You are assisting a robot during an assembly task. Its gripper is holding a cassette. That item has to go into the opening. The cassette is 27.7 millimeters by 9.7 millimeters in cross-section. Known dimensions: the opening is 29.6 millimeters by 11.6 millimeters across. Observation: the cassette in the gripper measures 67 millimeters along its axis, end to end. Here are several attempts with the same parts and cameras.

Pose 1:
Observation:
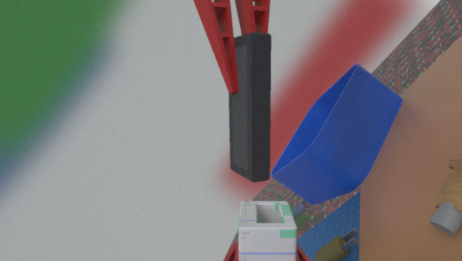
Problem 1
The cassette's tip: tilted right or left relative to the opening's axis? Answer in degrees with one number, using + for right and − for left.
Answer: 0

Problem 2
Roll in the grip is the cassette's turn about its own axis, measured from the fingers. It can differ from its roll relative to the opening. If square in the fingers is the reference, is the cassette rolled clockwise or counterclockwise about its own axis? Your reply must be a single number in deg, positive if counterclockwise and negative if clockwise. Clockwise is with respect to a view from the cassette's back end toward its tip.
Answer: 0

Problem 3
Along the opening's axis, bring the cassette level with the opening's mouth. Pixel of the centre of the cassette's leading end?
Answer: (249, 204)

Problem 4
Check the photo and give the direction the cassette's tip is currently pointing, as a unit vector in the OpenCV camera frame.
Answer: [0.01, 0.96, 0.27]

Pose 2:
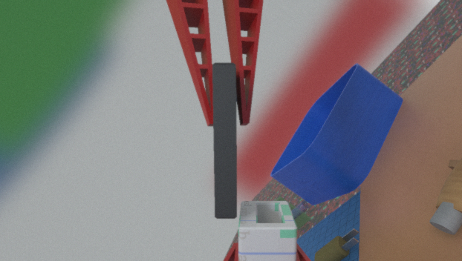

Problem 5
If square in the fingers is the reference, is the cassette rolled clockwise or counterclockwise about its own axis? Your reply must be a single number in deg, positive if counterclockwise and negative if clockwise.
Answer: -17

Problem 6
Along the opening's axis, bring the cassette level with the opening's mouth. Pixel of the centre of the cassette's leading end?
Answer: (226, 213)

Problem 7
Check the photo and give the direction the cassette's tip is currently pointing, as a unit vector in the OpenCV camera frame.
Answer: [0.00, 0.99, 0.15]

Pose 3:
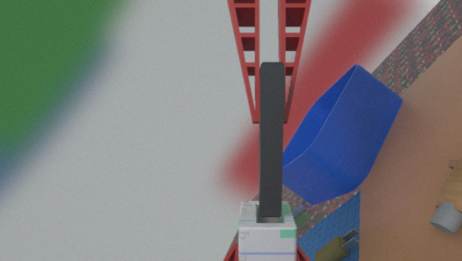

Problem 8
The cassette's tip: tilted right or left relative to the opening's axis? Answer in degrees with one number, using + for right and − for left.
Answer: 0

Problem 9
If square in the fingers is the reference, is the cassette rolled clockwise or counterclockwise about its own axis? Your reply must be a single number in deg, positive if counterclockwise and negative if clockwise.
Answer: 0

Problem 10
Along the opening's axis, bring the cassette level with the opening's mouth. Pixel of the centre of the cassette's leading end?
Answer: (269, 212)

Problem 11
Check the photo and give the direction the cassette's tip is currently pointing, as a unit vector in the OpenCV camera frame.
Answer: [0.00, 0.97, 0.22]

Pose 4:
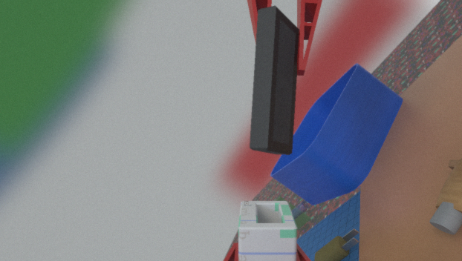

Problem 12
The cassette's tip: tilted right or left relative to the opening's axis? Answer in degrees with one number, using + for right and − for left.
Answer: -3

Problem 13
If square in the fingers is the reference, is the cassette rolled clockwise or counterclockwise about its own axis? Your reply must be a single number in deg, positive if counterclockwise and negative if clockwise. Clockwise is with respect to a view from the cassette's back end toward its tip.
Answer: -31

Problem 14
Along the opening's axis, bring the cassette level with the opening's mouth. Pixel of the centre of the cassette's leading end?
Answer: (271, 205)

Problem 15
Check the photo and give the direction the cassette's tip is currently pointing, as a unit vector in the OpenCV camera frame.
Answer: [-0.06, 1.00, 0.01]

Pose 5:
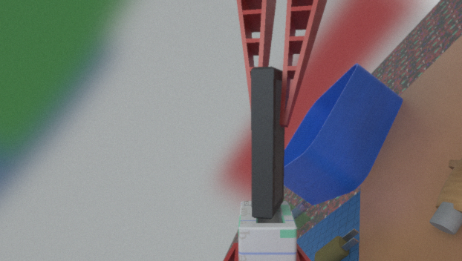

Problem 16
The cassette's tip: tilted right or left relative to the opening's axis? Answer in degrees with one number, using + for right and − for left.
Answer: 0

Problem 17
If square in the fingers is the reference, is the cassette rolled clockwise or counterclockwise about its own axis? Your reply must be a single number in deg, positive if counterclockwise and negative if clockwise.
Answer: 0

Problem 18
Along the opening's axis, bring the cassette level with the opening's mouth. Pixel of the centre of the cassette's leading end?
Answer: (268, 210)

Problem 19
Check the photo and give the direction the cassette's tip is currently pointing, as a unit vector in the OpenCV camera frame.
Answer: [0.00, 0.97, 0.23]

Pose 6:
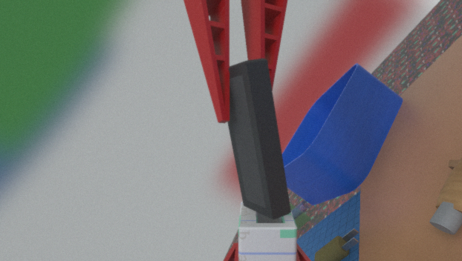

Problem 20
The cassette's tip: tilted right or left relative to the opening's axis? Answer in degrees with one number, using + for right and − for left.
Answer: 10

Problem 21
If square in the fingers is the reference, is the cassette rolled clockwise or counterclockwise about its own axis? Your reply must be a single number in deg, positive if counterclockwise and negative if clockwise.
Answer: -1

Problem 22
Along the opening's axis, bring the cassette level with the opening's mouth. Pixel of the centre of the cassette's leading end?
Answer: (266, 215)

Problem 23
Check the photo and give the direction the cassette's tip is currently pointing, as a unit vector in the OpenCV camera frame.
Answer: [0.17, 0.95, 0.25]

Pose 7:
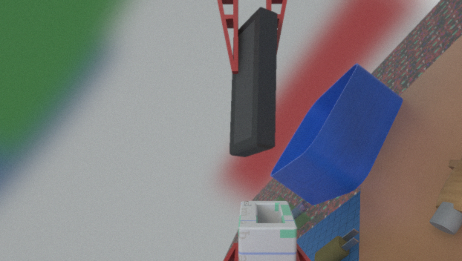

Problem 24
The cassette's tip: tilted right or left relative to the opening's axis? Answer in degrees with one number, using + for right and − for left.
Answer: -1

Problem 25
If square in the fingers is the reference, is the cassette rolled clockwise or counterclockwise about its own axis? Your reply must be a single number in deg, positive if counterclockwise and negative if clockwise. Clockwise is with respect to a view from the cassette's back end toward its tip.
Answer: 30

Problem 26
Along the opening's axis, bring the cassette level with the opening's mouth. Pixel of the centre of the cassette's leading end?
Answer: (250, 209)

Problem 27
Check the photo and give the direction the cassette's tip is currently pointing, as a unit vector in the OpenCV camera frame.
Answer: [-0.03, 0.99, -0.13]
